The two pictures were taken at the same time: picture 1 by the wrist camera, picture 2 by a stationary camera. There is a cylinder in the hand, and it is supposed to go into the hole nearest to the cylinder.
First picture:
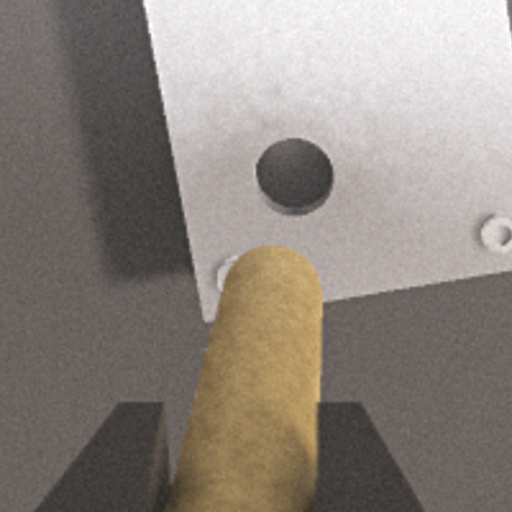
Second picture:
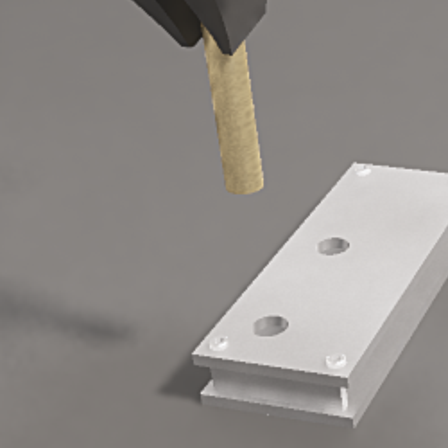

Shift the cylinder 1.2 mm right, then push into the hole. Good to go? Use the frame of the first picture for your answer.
Yes. It's already straight, so go ahead.
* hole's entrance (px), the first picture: x=294, y=177
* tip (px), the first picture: x=272, y=294
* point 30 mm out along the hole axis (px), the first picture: x=287, y=249
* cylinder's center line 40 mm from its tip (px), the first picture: x=247, y=476
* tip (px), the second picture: x=244, y=185
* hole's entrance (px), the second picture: x=269, y=326
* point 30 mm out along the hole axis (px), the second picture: x=255, y=236
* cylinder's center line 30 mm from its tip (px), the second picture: x=229, y=81
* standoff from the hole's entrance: 45.3 mm
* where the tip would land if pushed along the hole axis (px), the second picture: x=267, y=324
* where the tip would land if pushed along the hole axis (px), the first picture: x=285, y=174

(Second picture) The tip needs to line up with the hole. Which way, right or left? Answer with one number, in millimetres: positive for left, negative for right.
-0.6
